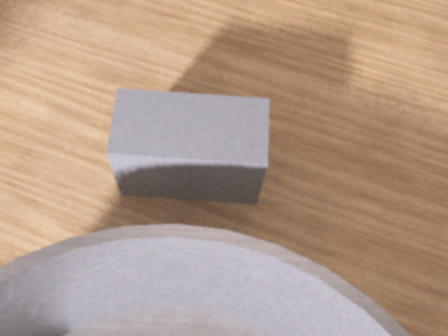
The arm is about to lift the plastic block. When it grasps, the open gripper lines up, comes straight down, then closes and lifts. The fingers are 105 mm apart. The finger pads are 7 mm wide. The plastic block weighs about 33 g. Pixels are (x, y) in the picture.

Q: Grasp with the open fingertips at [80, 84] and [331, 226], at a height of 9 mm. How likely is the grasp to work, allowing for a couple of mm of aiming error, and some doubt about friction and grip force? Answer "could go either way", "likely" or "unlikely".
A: could go either way
